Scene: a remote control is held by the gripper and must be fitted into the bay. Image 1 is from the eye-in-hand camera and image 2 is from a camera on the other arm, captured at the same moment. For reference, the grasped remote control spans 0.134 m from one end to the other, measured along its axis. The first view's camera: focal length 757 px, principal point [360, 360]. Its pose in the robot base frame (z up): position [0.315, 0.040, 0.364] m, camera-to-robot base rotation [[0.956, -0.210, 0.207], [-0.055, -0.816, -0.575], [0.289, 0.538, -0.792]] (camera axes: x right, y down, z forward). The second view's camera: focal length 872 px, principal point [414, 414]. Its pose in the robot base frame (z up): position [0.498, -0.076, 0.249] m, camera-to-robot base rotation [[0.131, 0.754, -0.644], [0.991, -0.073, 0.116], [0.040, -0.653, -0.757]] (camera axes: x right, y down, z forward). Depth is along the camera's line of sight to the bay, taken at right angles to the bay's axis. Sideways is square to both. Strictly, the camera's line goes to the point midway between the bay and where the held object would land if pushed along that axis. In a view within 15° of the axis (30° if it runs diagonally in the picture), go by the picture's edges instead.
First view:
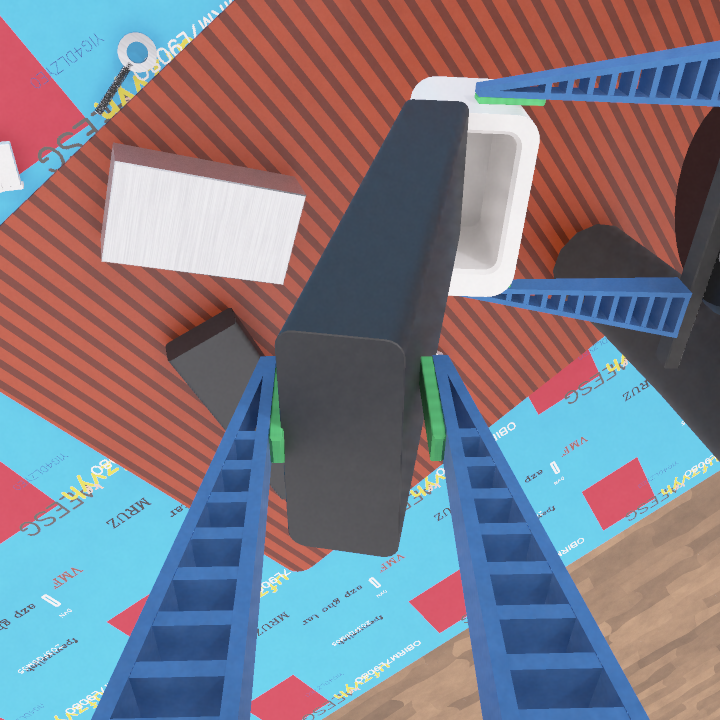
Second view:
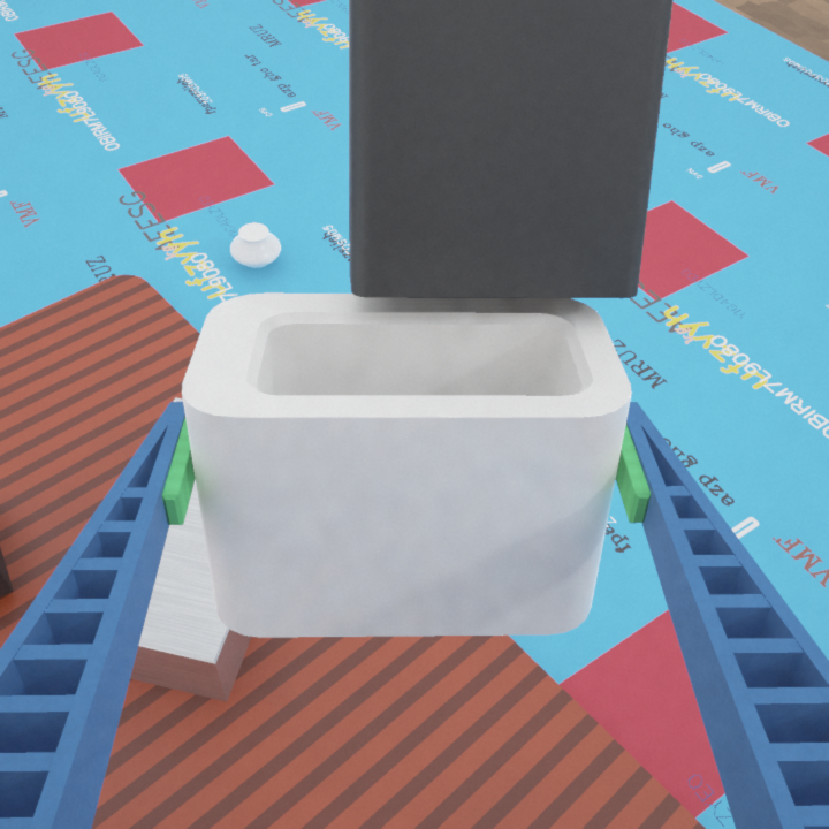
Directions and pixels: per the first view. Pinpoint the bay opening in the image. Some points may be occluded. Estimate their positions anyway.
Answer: [474, 206]

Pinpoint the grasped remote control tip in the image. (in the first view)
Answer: [432, 173]

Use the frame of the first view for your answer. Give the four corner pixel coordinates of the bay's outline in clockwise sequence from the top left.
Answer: [449, 133], [519, 136], [496, 271], [432, 269]

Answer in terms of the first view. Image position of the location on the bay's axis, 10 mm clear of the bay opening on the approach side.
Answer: [479, 219]

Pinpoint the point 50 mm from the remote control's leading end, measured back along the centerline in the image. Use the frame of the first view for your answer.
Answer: [410, 240]

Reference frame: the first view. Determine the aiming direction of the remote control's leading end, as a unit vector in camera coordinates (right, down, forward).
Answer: [0.19, -0.53, 0.83]

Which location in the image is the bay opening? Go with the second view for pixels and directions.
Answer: [418, 350]

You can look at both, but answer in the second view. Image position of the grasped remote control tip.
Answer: [488, 283]

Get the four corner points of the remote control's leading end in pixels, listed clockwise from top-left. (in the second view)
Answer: [348, 269], [605, 271], [642, 298], [351, 298]

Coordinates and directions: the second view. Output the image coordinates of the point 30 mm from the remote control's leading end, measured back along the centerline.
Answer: [500, 80]

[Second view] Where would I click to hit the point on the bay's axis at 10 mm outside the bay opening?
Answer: [420, 288]

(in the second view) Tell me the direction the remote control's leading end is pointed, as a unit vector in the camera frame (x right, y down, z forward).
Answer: [-0.03, 0.93, 0.37]

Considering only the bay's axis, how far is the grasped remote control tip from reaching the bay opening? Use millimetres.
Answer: 3.7 mm

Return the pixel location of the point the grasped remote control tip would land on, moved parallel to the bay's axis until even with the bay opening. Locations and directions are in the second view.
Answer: [486, 304]

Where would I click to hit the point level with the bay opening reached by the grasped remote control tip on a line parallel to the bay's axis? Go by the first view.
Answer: [431, 169]

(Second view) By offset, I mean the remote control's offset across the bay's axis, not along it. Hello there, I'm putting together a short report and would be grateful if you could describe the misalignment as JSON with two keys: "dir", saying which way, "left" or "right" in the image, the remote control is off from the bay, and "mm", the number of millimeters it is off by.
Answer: {"dir": "right", "mm": 10.0}

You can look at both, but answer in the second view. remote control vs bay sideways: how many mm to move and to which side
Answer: 10.0 mm, left

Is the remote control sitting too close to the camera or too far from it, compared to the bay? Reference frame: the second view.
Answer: Too far

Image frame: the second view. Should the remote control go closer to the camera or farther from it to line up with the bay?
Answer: Closer

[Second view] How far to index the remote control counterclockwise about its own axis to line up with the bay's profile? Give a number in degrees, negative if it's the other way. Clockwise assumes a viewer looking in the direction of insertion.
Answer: -3

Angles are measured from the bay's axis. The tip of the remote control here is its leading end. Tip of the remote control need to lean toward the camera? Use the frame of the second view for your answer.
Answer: No

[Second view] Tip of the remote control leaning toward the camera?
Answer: Yes

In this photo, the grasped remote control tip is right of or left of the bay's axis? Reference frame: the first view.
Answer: Left

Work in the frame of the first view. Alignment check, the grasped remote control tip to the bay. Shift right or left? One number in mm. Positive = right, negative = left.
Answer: 8.6

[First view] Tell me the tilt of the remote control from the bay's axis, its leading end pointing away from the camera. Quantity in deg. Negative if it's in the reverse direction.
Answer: 6

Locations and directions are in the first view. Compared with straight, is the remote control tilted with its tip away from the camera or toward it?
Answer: It's tilted with its tip away from the camera.
